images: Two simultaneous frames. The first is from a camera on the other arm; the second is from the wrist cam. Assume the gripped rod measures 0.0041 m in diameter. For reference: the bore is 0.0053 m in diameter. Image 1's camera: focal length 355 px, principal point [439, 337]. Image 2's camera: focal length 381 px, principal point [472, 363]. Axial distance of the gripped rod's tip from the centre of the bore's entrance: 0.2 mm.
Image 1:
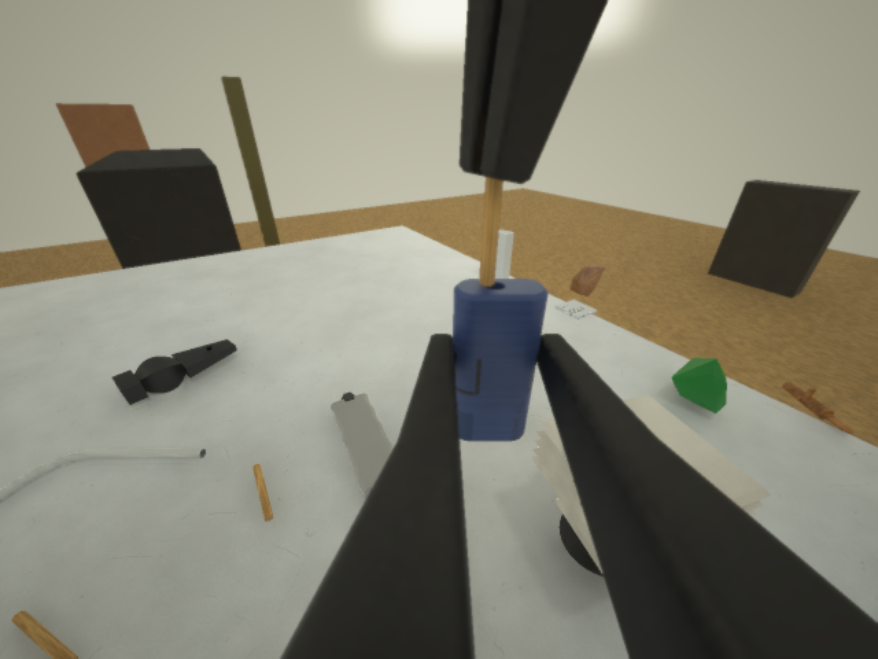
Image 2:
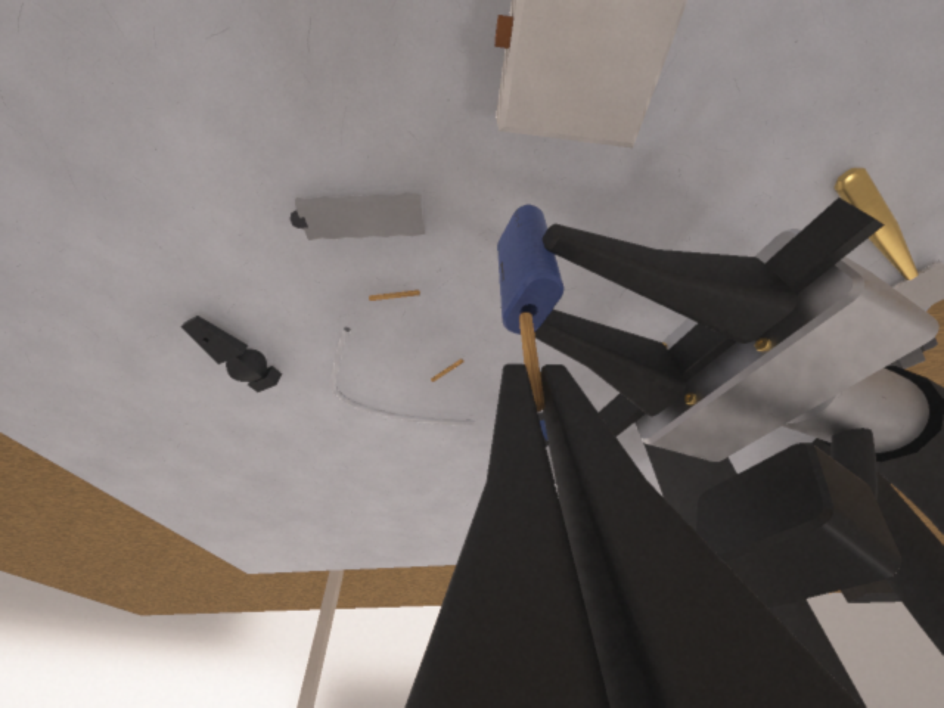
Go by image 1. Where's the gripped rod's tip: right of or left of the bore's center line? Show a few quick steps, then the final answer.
Tip at [486, 285], bore at [495, 285]
Gap along the axis ≈ 0.2 mm
Pushed straight in, it lands at [486, 285]
Its miss has a component of 8.5 px left
Scale that way ≈ 3.8 px/mm
Offset = 8.5 / 3.8 = 2.2 mm
Final answer: left
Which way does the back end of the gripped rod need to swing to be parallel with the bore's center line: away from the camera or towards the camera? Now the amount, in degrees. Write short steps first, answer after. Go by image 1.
If it were straight, the gripped rod would be seen about 68° from end-on
It's seen about 68° from end-on
Its back end leans 68 - 68 = 0°
Final answer: 0°
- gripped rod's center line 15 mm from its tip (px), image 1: [490, 227]
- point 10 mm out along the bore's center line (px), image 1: [498, 248]
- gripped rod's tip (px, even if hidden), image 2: [525, 316]
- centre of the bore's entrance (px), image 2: [529, 311]
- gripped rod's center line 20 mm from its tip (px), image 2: [530, 359]
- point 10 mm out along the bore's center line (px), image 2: [532, 331]
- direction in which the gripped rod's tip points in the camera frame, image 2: [0.02, -0.70, 0.72]
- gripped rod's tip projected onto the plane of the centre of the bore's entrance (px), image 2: [525, 316]
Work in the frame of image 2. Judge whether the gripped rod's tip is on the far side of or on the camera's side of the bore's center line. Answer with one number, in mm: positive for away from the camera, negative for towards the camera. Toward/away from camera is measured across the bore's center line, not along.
1.8
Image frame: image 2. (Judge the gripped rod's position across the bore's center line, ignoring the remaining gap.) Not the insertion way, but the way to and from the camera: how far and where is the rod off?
1.8 mm too far from the camera
